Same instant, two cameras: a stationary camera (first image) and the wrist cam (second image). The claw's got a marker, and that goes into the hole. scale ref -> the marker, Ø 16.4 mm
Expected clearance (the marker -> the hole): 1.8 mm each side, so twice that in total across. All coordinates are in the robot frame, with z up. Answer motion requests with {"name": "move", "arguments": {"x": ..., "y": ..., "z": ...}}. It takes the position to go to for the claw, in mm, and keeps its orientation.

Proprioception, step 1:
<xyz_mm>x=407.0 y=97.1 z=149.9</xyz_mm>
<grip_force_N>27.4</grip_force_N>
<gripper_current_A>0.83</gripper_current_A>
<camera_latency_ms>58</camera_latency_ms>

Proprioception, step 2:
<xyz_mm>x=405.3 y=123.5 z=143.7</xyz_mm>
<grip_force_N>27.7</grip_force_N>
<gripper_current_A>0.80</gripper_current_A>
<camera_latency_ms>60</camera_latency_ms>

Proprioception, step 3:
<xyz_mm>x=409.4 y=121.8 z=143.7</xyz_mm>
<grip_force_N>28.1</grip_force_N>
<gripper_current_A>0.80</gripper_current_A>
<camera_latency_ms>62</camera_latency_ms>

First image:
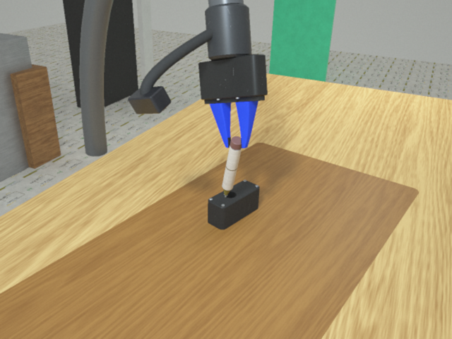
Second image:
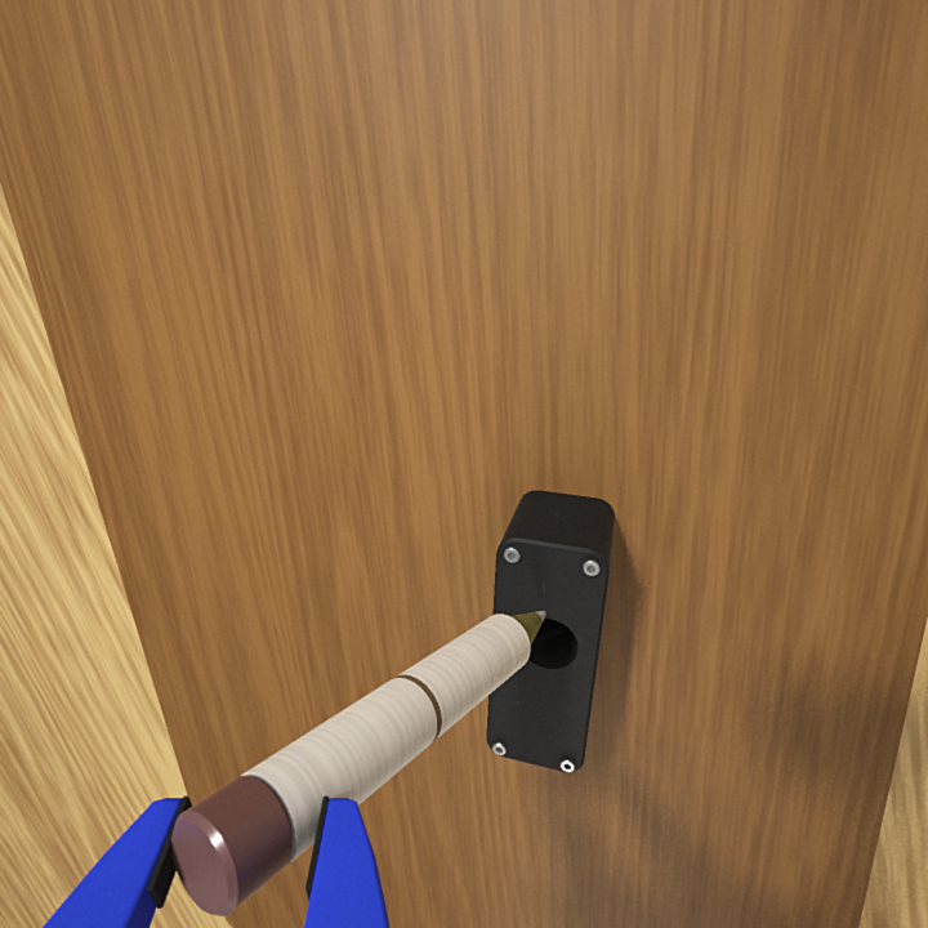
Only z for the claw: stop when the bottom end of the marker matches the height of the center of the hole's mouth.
{"name": "move", "arguments": {"x": 409.4, "y": 121.8, "z": 141.0}}
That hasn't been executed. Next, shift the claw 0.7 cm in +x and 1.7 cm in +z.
{"name": "move", "arguments": {"x": 416.4, "y": 121.8, "z": 160.7}}
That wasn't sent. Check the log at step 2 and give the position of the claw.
x=405.3 y=123.5 z=143.7
